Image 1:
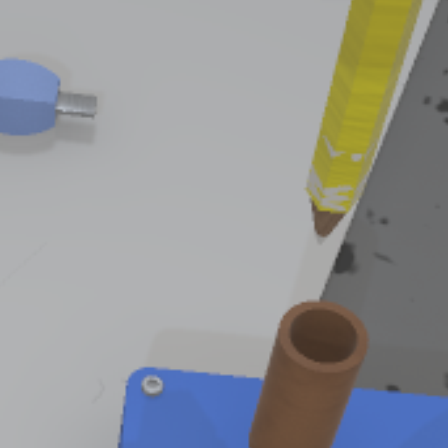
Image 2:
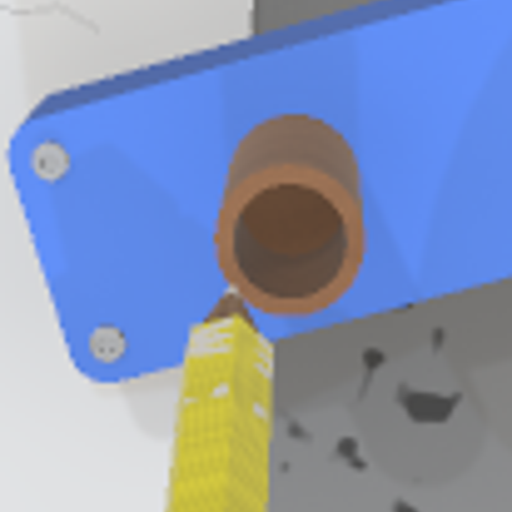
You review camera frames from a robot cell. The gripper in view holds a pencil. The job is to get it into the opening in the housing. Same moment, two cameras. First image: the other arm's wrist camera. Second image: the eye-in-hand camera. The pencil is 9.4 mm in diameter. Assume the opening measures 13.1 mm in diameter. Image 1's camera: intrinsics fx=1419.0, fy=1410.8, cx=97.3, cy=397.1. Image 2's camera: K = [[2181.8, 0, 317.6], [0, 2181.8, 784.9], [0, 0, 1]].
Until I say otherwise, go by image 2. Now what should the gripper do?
Swing the pencil's tail end 11 degrees up in the image, pivoting on its leading end. Shift the pencil 5.6 mm right. Then push it straight in.
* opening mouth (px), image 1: [323, 335]
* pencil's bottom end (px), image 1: [319, 242]
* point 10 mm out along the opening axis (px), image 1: [334, 303]
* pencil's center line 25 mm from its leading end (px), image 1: [342, 161]
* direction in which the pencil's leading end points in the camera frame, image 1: [0.00, 0.42, 0.91]
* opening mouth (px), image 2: [289, 242]
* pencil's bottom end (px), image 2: [232, 290]
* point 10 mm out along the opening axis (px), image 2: [288, 260]
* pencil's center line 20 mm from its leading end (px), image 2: [225, 374]
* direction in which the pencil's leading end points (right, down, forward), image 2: [0.00, -0.59, 0.81]
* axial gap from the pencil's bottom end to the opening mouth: 24.6 mm
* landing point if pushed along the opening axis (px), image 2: [240, 241]
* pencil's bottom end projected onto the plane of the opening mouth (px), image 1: [294, 326]
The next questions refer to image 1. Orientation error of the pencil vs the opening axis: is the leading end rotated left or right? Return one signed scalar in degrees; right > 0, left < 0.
0
